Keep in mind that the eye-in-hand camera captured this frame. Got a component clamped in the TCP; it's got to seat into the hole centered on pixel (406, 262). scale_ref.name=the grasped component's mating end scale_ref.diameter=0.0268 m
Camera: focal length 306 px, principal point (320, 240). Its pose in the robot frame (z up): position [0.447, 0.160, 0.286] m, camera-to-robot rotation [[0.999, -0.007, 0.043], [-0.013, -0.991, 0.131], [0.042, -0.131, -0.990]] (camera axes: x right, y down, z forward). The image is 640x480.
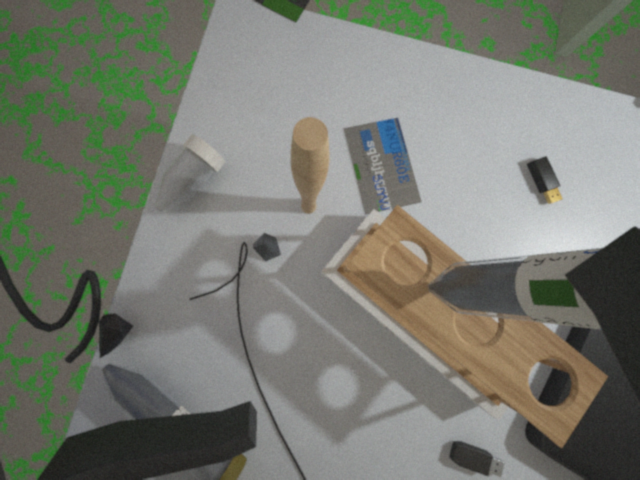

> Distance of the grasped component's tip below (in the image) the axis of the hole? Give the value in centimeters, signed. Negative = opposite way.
1.6

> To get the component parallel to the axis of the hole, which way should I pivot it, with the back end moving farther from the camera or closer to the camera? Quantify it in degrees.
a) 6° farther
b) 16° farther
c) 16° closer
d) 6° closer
c

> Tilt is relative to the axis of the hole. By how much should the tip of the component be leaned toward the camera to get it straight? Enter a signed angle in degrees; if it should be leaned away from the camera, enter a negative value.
-16°

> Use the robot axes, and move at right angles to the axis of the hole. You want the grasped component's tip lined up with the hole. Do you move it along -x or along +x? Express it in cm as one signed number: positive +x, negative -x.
-1.4

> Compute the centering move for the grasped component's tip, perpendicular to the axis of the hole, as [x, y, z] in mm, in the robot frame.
[-13.8, 15.2, 0.0]

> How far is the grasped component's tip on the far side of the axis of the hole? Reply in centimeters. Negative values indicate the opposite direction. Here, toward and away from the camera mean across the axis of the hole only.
1.3

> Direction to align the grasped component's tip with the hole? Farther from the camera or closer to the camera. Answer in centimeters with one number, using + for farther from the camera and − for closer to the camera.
-1.3

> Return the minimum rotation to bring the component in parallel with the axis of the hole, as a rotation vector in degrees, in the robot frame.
[1, -16, 0]

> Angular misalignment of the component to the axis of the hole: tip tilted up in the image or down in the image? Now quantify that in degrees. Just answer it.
0°

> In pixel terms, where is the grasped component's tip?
(432, 287)

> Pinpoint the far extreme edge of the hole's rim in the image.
(428, 261)

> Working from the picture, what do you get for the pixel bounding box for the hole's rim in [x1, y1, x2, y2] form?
[384, 240, 429, 285]

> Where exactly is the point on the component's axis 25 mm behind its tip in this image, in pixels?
(463, 287)

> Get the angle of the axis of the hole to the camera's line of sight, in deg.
19

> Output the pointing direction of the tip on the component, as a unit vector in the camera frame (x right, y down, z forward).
[-0.32, 0.14, 0.94]

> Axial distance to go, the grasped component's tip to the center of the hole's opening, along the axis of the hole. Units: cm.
0.2 cm

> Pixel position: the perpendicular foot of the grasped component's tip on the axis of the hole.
(408, 262)

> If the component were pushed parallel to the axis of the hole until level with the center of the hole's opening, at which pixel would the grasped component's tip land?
(430, 287)

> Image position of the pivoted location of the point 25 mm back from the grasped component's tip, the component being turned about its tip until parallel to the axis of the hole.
(451, 288)
